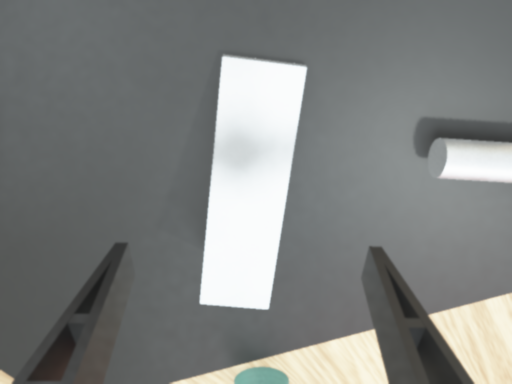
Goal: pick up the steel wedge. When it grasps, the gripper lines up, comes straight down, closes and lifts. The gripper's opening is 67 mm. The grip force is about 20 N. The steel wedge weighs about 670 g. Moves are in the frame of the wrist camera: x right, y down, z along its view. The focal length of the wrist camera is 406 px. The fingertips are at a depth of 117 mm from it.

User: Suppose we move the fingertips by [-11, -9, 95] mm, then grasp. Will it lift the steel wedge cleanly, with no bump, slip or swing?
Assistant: Yes.

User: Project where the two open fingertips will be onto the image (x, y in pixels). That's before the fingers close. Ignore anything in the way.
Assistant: [167, 211] and [296, 213]

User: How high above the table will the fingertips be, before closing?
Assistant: 9 mm

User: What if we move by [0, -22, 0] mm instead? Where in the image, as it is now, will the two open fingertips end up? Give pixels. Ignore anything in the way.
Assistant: [132, 181] and [364, 185]

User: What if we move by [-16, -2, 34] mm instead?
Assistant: [116, 239] and [296, 242]

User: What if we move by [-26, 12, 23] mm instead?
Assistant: [77, 282] and [272, 285]
